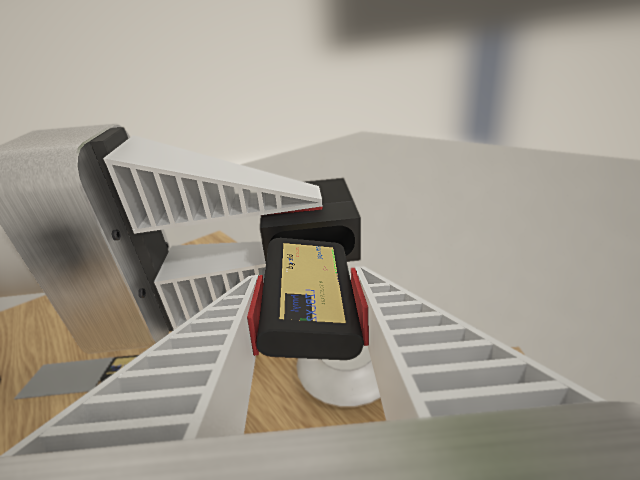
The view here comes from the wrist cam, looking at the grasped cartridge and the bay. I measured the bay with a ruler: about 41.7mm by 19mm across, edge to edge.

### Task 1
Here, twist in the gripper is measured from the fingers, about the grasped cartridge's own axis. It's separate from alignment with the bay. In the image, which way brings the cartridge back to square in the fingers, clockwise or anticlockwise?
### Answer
anticlockwise
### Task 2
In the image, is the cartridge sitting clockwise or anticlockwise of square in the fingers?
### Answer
clockwise
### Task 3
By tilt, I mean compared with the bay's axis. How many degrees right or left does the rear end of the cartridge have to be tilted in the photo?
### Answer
2.5° right.
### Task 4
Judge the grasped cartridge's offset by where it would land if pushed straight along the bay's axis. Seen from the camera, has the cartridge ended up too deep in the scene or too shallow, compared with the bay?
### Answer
Too deep
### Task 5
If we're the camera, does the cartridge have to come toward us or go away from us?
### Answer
toward us
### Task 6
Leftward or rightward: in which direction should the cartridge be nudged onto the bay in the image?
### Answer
Rightward
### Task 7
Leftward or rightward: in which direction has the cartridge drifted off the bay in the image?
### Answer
Leftward
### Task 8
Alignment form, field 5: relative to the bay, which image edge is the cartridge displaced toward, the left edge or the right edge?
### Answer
Left edge
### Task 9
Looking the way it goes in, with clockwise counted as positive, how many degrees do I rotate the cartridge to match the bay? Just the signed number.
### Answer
-11.7
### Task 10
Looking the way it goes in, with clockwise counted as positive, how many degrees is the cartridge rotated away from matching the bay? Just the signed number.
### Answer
+11.7
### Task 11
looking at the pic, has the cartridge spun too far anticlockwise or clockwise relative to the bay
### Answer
clockwise
